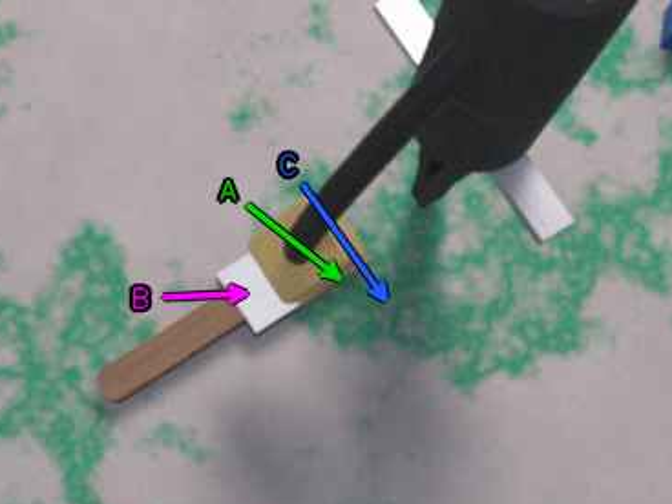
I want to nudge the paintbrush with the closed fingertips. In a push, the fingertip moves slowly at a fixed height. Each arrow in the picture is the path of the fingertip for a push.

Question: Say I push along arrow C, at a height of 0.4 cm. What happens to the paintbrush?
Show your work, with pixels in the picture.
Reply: The push goes from [303, 185] to [384, 298].
In the picture, it goes mostly down.
The center of mass is at [244, 301].
The push's line passes right of the center of mass.
Pushing down, right of the center of mass, turns it clockwise.
Answer: It slides, and turns clockwise by about 35° (seen from above).
